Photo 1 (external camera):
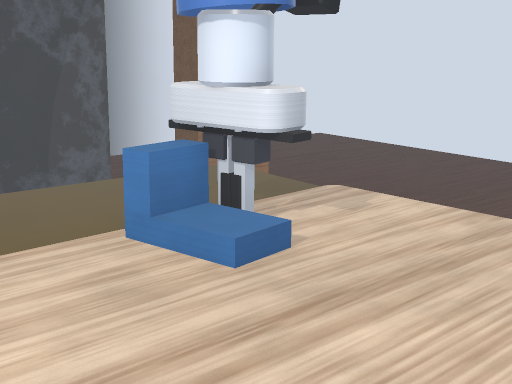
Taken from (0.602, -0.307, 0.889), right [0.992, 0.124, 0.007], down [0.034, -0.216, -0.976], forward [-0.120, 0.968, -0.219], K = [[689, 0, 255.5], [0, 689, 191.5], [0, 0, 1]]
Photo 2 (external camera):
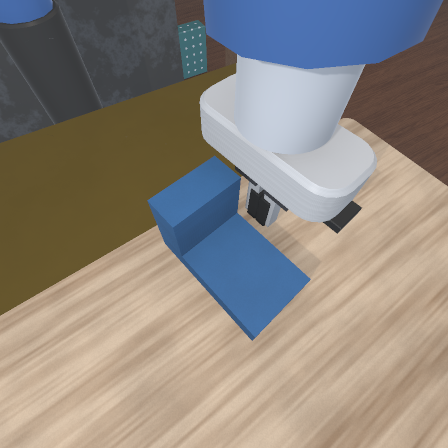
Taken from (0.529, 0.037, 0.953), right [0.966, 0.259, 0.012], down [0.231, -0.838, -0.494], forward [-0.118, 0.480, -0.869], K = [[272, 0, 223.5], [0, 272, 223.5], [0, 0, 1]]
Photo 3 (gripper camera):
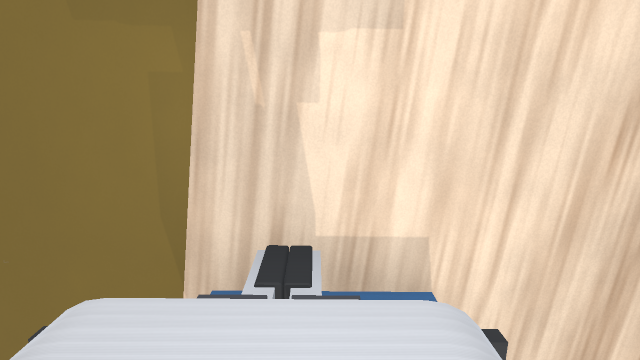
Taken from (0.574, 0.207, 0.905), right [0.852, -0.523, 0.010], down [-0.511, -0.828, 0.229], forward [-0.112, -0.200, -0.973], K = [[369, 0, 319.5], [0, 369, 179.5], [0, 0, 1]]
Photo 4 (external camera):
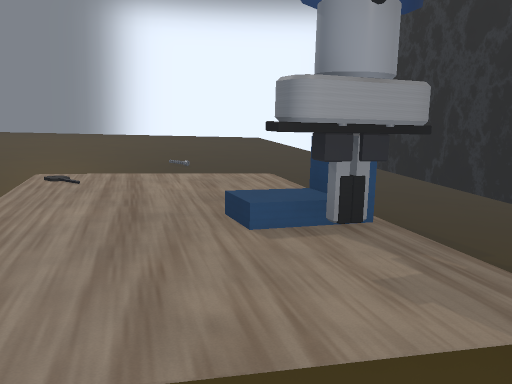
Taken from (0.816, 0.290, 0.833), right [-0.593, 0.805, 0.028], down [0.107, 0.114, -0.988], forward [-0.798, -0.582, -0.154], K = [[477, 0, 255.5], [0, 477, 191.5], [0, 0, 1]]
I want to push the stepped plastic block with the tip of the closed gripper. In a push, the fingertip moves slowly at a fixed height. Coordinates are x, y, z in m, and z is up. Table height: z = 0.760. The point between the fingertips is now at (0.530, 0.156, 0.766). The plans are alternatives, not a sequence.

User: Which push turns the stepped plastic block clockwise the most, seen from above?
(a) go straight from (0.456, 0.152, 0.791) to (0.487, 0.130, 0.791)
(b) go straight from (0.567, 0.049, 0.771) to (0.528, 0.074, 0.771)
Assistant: (b)

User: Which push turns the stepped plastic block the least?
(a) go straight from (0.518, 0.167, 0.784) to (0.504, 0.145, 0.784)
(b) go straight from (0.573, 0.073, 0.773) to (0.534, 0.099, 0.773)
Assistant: (b)

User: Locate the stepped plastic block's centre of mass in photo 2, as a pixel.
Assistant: (219, 241)

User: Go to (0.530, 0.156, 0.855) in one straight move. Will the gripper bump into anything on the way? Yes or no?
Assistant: No

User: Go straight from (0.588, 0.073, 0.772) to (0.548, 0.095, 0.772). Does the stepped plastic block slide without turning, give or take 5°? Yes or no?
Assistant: Yes

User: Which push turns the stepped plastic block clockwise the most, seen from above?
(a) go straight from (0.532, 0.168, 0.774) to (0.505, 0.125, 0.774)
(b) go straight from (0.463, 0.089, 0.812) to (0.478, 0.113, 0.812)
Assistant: (b)

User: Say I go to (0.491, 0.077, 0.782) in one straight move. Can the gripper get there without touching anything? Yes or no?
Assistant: No

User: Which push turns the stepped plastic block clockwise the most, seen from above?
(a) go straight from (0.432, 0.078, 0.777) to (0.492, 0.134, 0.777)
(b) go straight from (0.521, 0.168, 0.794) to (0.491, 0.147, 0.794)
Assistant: (a)
